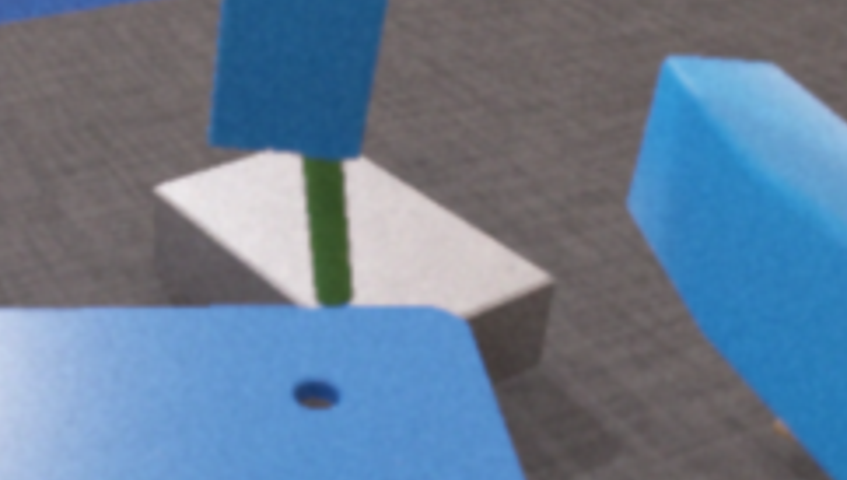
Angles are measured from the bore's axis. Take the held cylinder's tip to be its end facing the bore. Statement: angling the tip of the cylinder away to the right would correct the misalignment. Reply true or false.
false
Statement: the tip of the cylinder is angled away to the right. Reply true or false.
true
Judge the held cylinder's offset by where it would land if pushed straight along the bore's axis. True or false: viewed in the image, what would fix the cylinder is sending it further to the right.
False
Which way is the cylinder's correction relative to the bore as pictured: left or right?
Left
